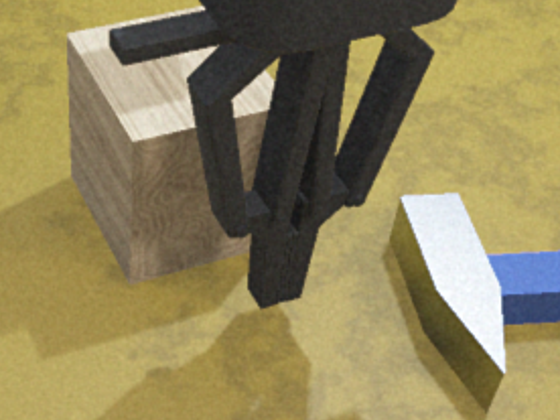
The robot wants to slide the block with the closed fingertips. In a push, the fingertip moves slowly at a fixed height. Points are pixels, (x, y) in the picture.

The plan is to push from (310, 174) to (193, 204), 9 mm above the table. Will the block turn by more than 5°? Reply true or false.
true

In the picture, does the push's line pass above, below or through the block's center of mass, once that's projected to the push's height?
Below it

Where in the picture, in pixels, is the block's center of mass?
(171, 143)
